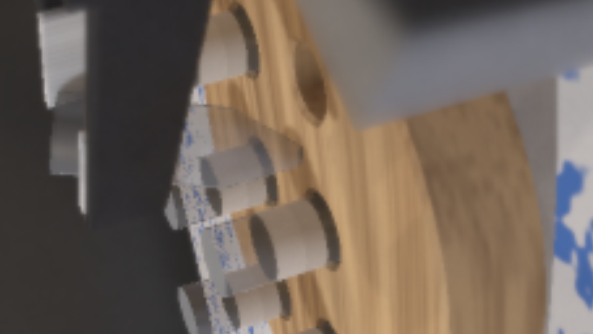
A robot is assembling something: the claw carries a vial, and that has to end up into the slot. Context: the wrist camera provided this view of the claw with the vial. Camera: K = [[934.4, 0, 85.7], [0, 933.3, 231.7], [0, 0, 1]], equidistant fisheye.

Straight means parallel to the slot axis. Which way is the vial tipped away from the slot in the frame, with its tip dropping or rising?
dropping
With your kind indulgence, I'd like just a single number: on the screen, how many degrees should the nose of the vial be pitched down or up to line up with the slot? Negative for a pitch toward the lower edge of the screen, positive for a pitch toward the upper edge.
+21°
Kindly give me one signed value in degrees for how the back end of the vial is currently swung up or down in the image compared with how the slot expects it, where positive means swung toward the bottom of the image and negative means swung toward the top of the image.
-21°
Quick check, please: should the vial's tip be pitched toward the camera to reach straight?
No
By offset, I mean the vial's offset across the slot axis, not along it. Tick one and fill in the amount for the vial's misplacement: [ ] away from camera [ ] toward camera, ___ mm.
Toward camera, 10 mm
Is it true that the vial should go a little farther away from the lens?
Yes
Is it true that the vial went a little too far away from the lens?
No
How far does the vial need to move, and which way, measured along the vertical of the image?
12 mm toward the top
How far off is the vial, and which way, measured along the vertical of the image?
12 mm toward the bottom
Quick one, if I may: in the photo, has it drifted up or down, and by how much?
Down, 12 mm
